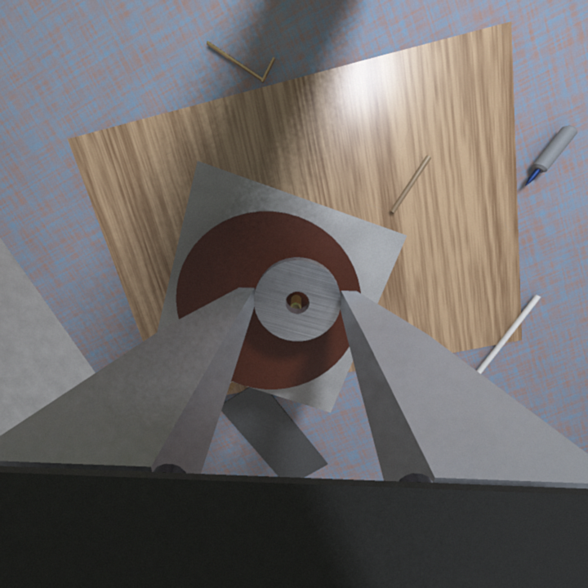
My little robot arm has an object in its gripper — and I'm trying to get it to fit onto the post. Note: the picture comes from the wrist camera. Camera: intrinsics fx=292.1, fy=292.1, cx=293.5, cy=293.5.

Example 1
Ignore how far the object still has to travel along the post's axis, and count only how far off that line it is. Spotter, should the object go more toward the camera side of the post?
No
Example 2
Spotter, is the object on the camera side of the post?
Yes
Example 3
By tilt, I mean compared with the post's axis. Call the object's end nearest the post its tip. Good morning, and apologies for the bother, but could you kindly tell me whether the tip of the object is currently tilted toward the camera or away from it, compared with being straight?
Toward
